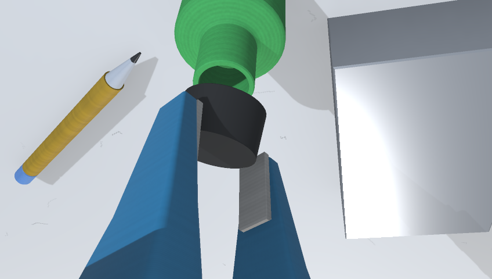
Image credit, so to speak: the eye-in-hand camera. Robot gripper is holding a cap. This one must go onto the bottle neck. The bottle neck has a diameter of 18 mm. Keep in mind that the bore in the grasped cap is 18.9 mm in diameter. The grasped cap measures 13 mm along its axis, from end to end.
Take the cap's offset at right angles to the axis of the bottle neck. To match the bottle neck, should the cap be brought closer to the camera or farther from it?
Farther
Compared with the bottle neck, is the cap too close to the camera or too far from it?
Too close
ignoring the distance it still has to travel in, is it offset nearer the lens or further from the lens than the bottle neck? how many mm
nearer the lens, 2 mm
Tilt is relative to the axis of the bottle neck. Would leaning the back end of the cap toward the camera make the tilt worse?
No
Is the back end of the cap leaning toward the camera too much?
No
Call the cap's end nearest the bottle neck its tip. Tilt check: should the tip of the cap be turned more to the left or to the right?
left
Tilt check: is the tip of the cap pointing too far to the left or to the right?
right
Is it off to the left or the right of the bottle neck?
right
